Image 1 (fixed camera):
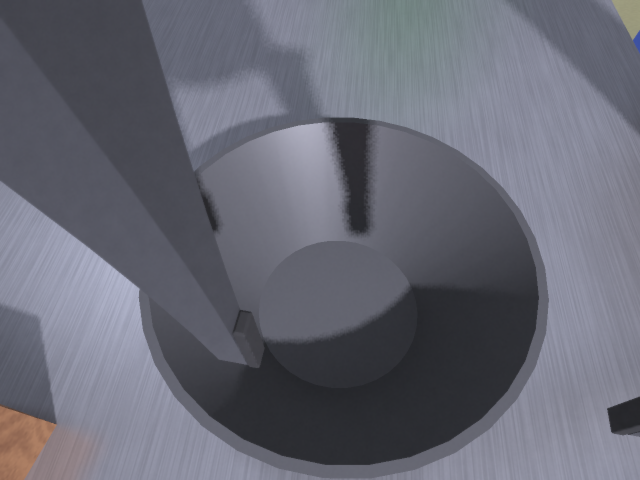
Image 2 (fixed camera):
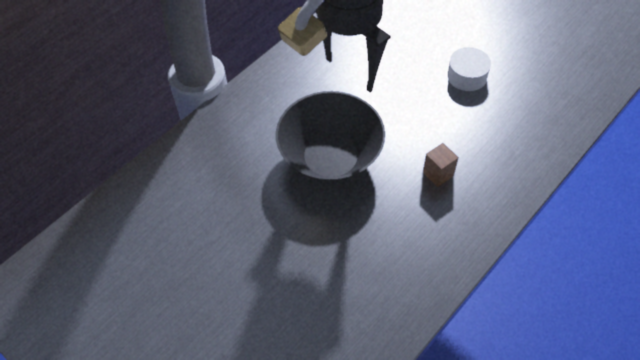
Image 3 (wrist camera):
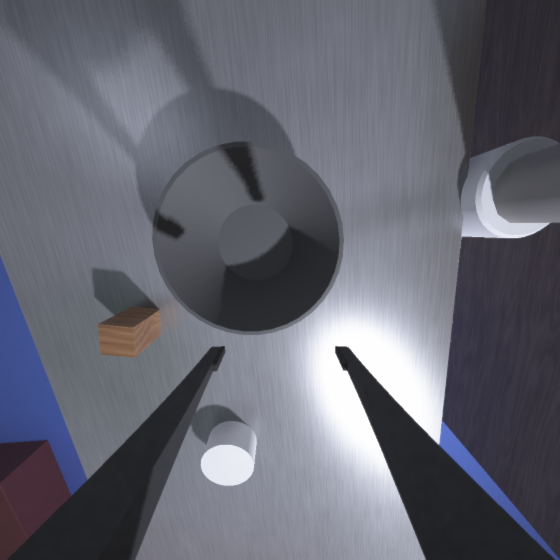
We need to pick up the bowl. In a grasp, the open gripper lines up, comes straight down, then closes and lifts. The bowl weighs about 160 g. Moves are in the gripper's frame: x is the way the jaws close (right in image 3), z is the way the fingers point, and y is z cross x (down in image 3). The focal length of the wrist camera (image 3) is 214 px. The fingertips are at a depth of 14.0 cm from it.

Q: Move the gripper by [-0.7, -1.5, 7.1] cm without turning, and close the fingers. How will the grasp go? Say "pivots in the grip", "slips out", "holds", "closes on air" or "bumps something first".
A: bumps something first

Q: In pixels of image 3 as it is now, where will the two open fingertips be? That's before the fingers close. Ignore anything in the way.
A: [235, 294] and [309, 294]

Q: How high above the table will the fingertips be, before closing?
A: 3.7 cm

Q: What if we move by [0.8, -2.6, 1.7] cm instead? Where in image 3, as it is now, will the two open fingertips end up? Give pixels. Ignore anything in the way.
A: [241, 302] and [342, 302]
